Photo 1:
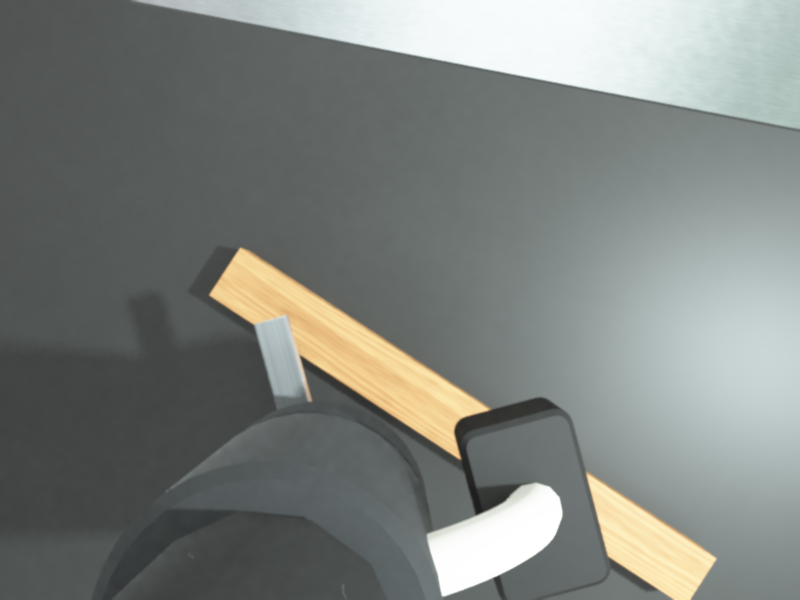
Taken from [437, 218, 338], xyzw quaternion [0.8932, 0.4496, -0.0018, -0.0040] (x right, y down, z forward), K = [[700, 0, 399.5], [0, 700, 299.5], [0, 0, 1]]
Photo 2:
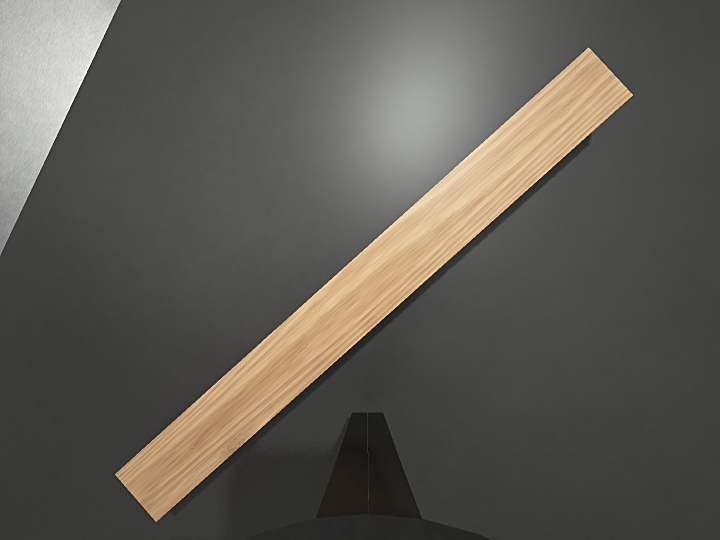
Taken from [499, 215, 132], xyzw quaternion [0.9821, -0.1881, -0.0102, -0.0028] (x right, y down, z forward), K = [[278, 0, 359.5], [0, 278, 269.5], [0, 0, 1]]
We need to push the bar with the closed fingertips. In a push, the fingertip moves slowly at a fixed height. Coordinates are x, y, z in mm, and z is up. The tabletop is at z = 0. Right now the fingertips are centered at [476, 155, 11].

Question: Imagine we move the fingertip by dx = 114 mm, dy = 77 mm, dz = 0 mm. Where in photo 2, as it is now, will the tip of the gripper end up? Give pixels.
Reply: [549, 156]

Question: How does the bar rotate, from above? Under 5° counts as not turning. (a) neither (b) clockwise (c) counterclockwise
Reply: a

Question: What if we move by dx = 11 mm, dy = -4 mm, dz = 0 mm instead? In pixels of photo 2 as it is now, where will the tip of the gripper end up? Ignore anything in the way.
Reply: [395, 418]

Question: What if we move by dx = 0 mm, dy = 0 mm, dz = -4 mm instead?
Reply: [367, 415]
